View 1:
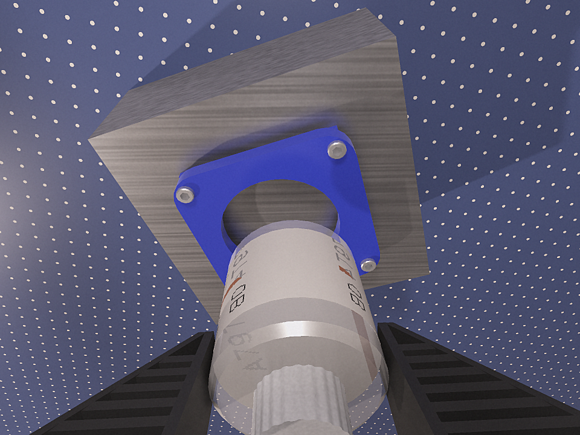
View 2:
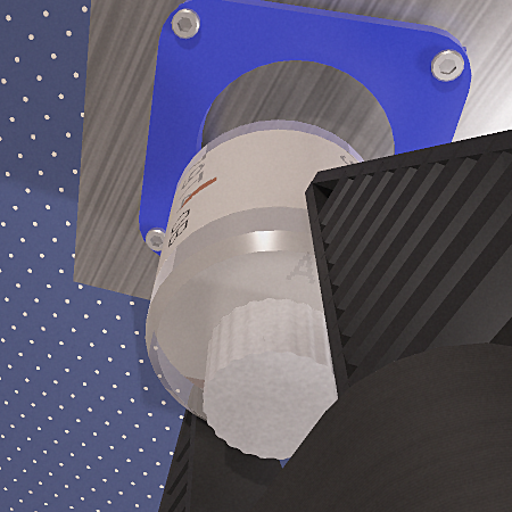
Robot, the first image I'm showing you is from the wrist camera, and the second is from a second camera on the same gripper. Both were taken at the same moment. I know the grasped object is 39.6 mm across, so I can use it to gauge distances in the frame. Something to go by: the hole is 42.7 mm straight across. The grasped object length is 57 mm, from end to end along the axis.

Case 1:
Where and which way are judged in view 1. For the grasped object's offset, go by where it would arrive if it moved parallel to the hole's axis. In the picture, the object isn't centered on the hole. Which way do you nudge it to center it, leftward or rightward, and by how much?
Leftward, 3.2 mm
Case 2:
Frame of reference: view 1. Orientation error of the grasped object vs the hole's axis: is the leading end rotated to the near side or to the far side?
far side
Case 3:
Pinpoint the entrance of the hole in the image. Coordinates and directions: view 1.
(280, 229)
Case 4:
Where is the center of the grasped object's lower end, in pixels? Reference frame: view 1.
(292, 271)
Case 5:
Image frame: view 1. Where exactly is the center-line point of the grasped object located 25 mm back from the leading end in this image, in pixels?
(295, 329)
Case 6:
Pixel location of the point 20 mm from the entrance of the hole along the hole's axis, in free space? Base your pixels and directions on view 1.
(281, 269)
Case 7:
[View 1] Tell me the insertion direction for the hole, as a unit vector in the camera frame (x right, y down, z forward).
[-0.03, -0.60, 0.80]
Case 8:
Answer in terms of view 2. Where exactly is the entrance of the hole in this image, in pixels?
(291, 158)
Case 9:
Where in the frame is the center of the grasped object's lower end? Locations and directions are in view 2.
(272, 211)
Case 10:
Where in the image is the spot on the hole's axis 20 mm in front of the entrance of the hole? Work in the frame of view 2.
(280, 194)
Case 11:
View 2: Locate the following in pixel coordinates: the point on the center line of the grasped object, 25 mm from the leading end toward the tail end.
(273, 280)
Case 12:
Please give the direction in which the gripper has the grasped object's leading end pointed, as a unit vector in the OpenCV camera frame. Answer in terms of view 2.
[0.17, -0.55, 0.82]
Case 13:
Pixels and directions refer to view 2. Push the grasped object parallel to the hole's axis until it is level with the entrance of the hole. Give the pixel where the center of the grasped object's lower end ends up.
(285, 171)
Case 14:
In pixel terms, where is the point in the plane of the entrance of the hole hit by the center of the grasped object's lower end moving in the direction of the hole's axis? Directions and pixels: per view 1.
(289, 228)
